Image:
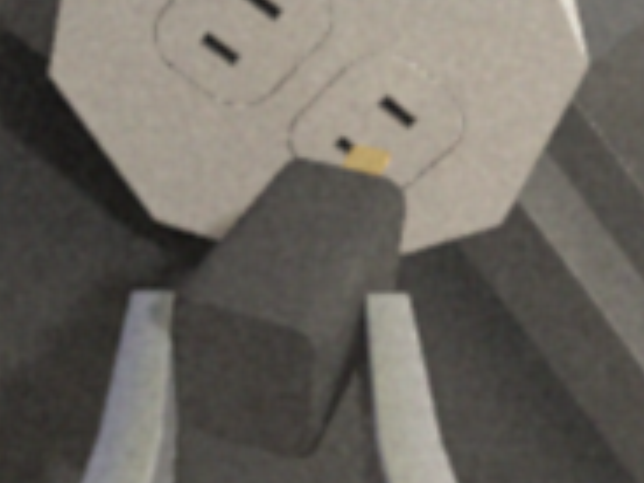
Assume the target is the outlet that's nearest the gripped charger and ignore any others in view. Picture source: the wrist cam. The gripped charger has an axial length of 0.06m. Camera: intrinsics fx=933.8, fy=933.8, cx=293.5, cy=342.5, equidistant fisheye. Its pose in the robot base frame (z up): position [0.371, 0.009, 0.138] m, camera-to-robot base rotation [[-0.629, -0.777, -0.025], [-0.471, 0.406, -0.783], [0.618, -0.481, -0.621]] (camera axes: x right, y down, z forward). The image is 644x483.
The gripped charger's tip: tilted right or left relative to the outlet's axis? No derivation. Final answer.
Right

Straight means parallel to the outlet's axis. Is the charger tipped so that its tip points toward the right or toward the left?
Its tip points toward the right.

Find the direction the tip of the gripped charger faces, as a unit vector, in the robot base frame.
[0.21, -0.98, 0.01]

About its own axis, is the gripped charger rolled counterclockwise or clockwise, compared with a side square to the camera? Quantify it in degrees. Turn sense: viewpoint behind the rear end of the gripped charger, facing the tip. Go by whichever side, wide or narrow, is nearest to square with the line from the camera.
22 deg counterclockwise

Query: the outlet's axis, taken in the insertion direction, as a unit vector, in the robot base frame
[0.42, -0.91, 0.00]

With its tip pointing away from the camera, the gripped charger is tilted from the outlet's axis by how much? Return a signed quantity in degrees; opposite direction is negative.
+7

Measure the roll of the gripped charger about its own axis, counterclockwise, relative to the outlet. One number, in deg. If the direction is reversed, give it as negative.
+37

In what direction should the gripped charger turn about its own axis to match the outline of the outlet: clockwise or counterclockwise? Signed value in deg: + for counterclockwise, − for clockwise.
-37

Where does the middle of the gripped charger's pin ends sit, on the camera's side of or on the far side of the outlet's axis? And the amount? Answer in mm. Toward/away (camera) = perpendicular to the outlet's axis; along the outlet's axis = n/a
2 mm to the far side
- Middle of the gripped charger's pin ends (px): [370, 182]
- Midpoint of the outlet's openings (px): [374, 132]
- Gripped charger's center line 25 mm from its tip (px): [327, 249]
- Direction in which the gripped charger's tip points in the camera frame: [0.34, -0.56, 0.75]
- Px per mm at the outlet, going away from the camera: 4.5
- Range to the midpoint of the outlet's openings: 17.8 cm
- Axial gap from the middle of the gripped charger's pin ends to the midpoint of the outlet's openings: 13 mm
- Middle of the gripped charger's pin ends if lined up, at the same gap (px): [367, 170]
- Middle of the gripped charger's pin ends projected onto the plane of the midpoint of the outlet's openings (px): [376, 142]
